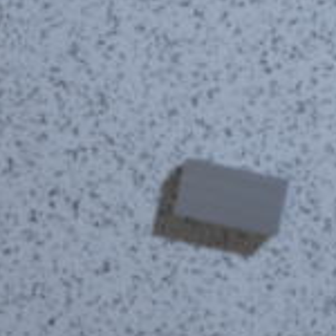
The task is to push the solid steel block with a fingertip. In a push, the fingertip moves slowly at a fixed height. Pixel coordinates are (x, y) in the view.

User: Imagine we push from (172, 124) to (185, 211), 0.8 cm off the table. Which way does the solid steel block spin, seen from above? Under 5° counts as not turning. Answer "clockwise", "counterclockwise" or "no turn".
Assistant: counterclockwise
